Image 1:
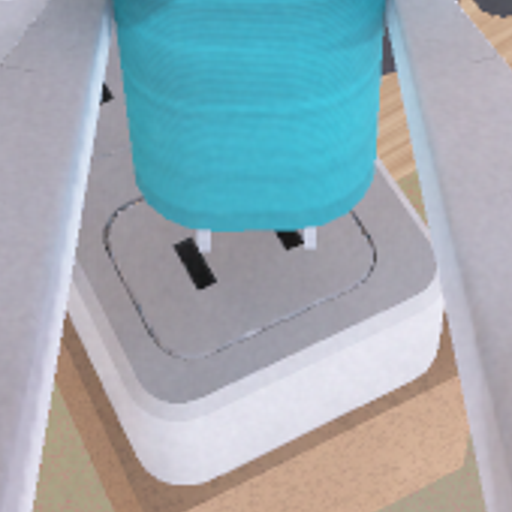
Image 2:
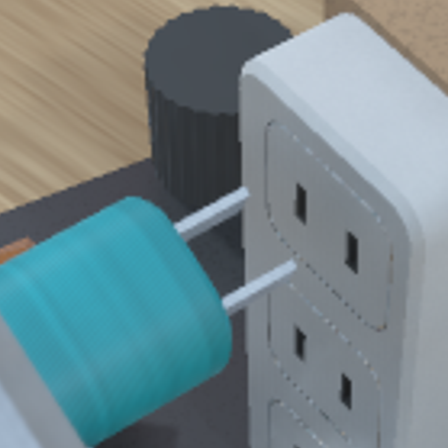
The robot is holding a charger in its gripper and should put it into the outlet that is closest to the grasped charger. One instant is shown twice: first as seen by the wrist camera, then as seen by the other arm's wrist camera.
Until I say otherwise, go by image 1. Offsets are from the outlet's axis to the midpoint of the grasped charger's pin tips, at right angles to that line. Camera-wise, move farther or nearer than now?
Farther
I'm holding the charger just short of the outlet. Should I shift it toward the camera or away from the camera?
I should shift it away from the camera.
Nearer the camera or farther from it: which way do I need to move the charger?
Farther from it.
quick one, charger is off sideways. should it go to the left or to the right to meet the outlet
to the left
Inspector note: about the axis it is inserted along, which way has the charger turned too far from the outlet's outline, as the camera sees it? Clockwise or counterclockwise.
clockwise
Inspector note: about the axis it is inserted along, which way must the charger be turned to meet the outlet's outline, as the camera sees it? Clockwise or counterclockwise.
counterclockwise
